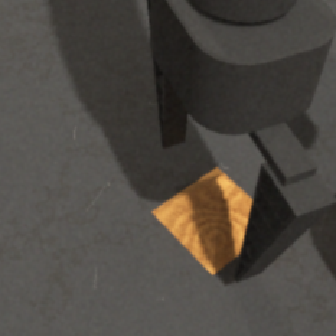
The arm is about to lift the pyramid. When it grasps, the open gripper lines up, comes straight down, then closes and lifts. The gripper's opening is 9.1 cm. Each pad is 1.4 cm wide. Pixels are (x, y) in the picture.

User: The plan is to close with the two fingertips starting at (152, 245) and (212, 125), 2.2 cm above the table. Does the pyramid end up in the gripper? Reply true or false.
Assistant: false
